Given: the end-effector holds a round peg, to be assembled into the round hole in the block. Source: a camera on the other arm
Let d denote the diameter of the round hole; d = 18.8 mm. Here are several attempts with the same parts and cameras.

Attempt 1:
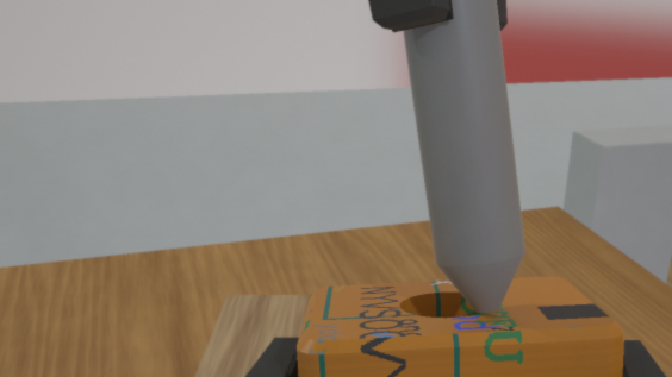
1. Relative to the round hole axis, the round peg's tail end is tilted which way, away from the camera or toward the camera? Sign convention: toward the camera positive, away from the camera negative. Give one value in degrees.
-3.2
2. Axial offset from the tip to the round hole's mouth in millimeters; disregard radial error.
1 mm

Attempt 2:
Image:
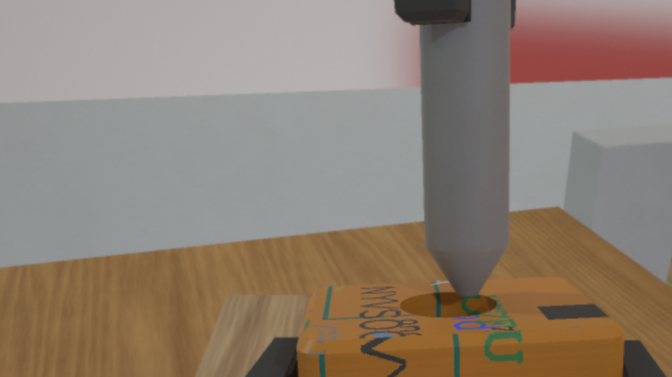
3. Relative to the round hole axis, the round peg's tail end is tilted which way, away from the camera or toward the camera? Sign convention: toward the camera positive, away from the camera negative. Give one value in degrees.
0.0
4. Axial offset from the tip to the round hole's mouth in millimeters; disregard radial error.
1 mm

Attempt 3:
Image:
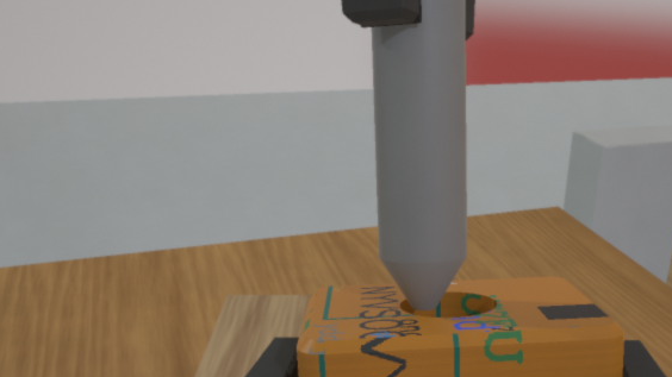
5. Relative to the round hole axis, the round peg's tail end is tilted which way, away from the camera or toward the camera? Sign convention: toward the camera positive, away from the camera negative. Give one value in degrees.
-3.3
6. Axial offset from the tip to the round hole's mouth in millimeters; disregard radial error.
0 mm

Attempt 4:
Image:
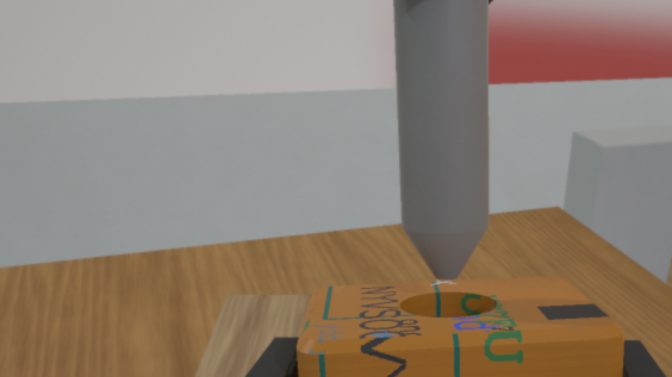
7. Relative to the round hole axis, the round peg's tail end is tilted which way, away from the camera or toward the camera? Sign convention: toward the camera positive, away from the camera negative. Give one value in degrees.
0.4
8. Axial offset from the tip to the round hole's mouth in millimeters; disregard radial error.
6 mm

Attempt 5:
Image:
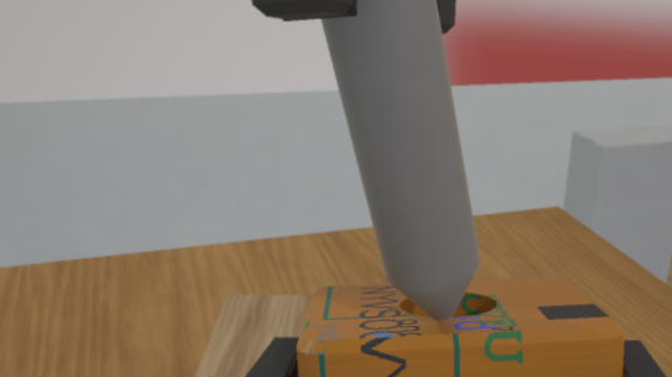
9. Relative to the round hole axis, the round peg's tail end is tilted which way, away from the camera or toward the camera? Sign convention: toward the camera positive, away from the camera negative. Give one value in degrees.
17.3
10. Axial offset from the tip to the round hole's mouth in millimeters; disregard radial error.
1 mm

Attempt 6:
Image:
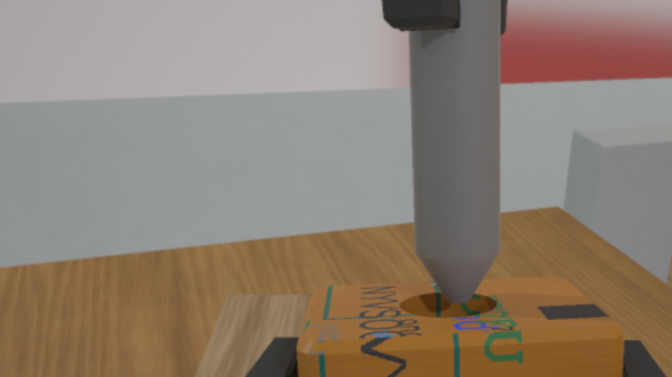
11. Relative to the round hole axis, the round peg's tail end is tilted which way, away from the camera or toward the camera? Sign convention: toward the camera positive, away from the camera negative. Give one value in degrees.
0.0
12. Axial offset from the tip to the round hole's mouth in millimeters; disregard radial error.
0 mm

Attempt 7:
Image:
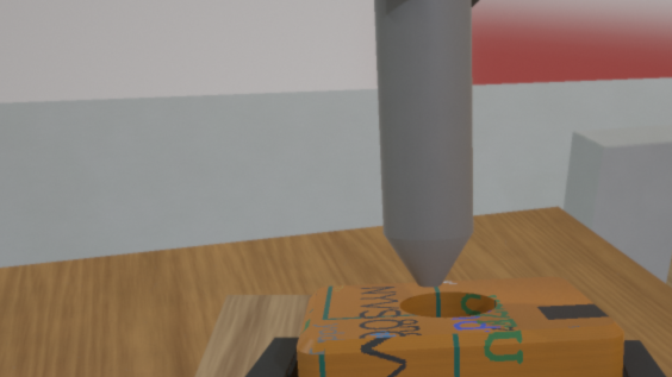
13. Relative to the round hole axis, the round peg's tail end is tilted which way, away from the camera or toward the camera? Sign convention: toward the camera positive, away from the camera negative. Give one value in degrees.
0.0
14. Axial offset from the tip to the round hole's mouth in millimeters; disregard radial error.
5 mm

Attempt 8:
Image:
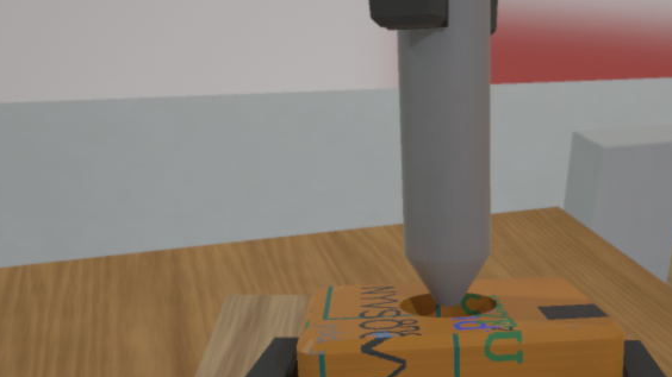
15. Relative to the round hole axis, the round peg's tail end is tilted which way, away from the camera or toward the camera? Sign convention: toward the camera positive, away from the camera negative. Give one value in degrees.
0.0
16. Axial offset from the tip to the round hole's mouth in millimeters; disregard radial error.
0 mm
